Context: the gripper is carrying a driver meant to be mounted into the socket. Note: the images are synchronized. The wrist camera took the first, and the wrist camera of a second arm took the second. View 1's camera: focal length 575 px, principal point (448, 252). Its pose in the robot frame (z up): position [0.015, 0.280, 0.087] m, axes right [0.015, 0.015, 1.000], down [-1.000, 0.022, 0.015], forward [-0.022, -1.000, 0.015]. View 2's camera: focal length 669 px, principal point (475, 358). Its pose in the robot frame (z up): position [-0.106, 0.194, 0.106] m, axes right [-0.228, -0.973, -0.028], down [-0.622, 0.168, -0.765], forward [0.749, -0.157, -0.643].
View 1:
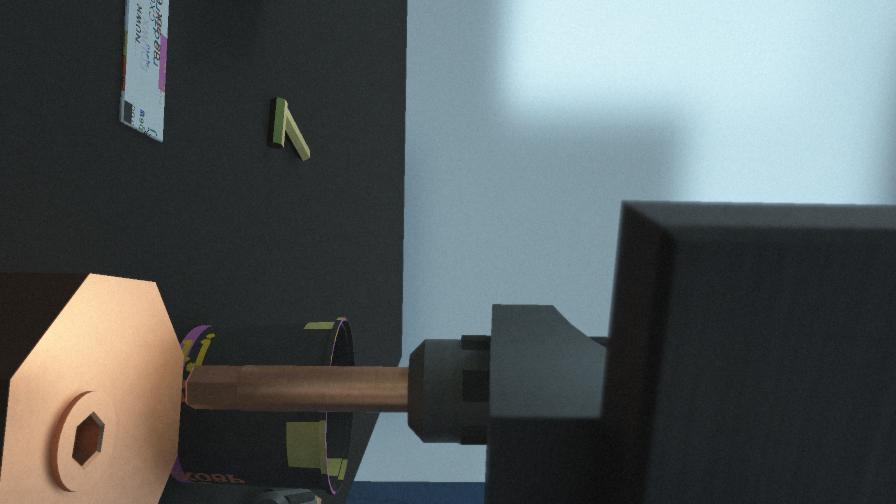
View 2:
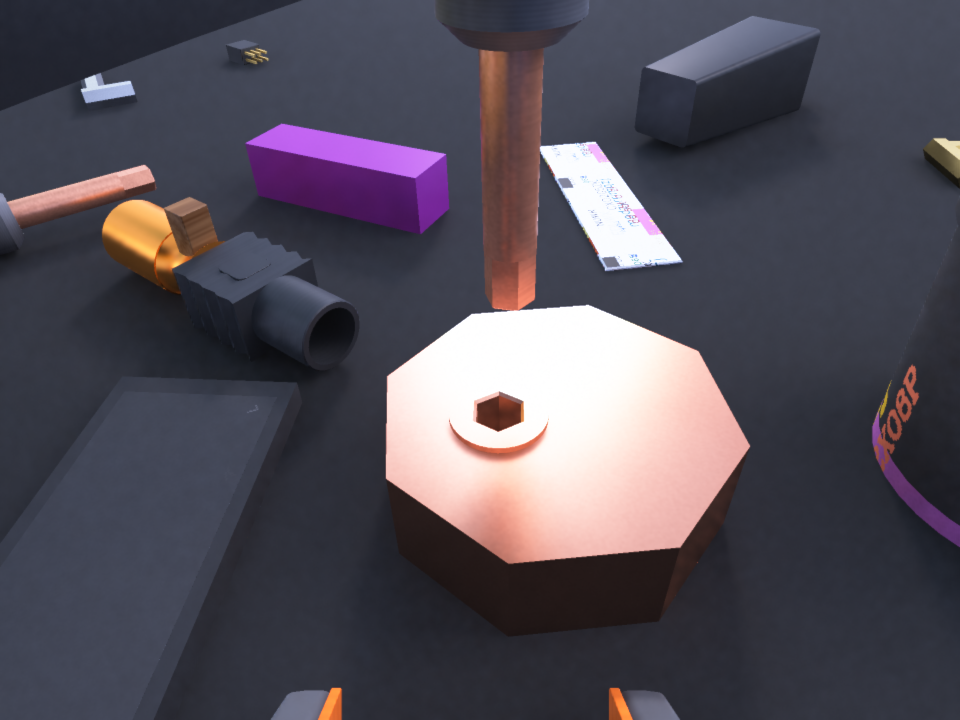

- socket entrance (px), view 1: (89, 440)
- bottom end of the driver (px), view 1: (192, 387)
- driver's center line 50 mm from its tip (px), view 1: (450, 390)
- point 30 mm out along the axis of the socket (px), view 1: (250, 441)
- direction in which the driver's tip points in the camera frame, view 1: [-1.00, -0.01, -0.02]
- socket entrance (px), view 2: (498, 410)
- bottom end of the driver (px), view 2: (509, 298)
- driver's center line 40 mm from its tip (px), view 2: (511, 52)
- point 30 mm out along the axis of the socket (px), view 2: (497, 266)
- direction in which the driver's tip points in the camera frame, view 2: [0.03, 0.77, 0.64]
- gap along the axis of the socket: 17.3 mm
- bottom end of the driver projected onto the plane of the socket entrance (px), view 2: (509, 374)
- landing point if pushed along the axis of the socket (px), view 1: (103, 386)
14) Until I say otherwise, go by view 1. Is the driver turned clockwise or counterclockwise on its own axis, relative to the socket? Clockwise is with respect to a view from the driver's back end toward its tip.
counterclockwise
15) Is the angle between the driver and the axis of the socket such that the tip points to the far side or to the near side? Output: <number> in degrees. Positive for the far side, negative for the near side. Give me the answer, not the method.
0
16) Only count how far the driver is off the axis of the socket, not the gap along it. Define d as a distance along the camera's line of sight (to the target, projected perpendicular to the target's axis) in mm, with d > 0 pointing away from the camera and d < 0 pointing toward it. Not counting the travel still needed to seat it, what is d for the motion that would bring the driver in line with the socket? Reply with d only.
-1.6
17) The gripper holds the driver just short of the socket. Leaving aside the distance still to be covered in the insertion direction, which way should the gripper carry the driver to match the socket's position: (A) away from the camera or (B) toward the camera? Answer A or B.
B
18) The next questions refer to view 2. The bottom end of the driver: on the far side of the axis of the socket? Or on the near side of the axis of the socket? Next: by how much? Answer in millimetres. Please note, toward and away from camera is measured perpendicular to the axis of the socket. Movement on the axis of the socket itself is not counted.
far side, 9.8 mm
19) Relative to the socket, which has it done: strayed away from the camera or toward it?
away
